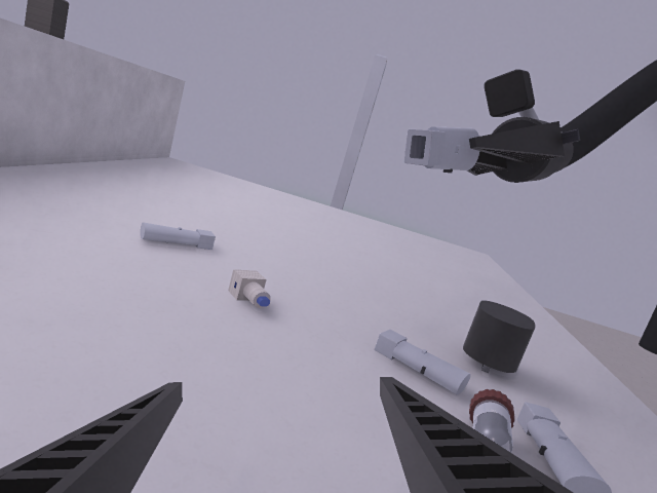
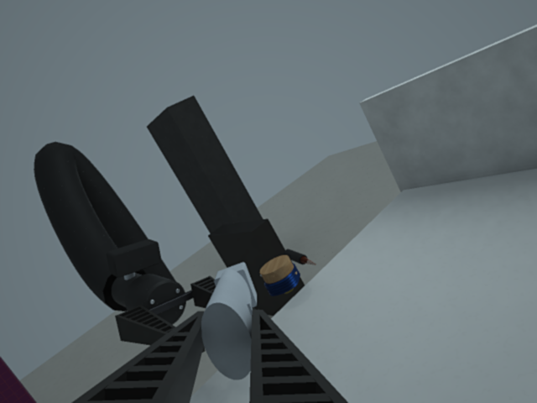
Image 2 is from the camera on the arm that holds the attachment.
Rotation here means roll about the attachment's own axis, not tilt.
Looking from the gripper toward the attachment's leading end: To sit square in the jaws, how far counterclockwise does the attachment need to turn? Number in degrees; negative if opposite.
-19
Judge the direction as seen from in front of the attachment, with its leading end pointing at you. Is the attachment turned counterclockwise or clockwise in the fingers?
clockwise
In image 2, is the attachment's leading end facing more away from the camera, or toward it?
away
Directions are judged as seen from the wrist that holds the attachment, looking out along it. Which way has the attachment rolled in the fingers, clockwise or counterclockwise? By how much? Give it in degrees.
19 degrees counterclockwise
